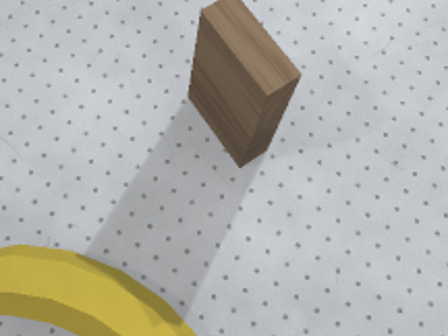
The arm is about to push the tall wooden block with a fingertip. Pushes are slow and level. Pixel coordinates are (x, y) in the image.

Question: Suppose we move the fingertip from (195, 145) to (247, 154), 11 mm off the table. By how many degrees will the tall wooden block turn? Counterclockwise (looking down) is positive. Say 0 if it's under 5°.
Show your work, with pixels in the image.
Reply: In the image, it goes mostly right.
The center of mass is at (237, 87). Projected to the push's height, it's at (229, 114).
The push's line passes below the center of mass.
Pushing right, below the center of mass, turns it counterclockwise.
Answer: 24
